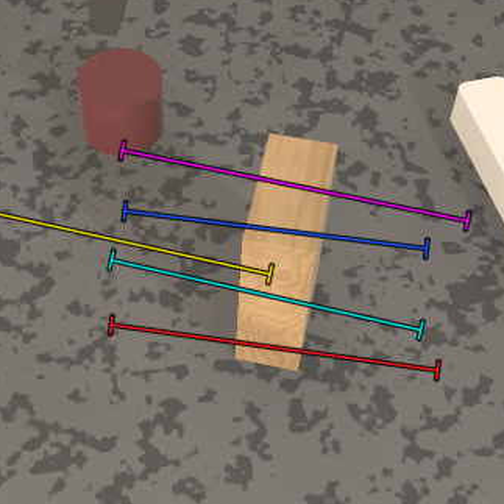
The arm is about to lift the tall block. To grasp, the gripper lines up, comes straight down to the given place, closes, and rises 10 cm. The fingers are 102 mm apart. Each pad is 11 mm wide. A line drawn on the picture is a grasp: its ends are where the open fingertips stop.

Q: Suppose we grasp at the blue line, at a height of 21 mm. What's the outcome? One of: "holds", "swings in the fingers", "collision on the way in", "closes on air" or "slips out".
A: holds
